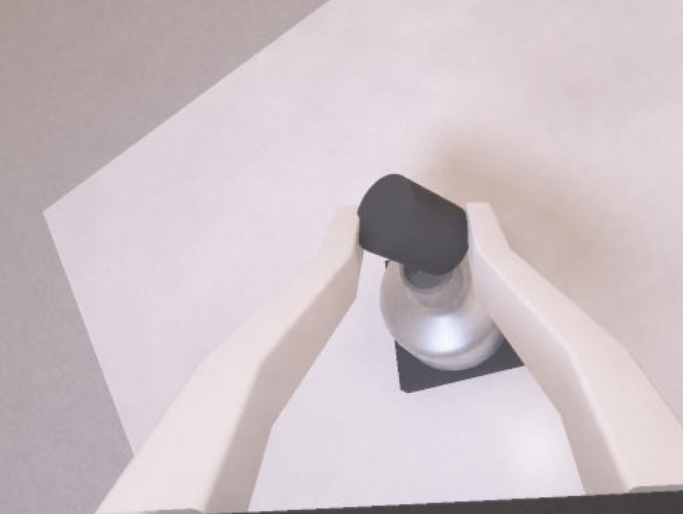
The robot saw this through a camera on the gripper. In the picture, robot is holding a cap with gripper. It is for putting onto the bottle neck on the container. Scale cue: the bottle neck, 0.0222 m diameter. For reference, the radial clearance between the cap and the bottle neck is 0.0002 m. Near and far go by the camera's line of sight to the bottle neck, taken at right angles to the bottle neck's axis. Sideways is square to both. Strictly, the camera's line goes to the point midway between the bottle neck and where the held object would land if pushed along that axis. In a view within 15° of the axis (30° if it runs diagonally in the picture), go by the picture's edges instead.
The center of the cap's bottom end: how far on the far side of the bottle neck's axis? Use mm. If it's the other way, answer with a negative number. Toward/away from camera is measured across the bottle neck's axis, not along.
3

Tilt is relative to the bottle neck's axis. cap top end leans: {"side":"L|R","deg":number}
{"side":"L","deg":25}

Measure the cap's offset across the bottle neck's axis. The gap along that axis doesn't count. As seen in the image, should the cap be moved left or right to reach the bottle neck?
Left

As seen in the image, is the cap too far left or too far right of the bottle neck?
Too far right

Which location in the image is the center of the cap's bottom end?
(442, 238)

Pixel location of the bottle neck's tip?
(426, 265)

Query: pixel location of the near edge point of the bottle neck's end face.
(440, 289)

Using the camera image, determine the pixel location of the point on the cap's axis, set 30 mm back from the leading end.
(385, 213)

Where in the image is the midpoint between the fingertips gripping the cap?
(414, 225)

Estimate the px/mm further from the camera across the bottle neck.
2.5

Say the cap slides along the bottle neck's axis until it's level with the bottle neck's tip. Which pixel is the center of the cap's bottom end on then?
(445, 245)

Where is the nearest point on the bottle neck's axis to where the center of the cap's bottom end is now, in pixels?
(423, 259)

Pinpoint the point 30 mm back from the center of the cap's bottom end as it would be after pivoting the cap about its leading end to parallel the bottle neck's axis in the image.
(424, 202)

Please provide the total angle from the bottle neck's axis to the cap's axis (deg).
28°
